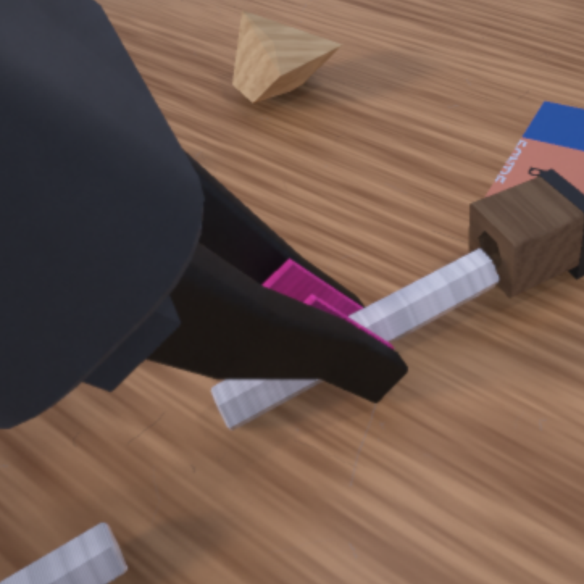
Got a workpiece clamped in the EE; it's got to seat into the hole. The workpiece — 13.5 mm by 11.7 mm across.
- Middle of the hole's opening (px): [490, 250]
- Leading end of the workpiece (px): [488, 267]
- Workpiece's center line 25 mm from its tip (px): [418, 304]
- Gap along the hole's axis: 3.9 mm
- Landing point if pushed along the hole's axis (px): [498, 262]

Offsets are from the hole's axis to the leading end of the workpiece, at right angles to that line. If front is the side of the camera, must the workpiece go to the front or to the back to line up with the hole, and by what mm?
To the back, 2.1 mm.

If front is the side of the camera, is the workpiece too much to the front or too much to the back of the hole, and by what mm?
Too much to the front, 2.1 mm.

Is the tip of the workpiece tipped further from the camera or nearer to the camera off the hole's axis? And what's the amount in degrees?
5 deg nearer

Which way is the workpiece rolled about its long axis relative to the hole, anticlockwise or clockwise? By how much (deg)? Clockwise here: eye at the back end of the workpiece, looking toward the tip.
2 deg anticlockwise

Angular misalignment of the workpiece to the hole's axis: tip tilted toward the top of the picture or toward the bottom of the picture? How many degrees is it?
4 deg up

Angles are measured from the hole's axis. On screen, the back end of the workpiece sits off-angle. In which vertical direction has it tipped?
Down
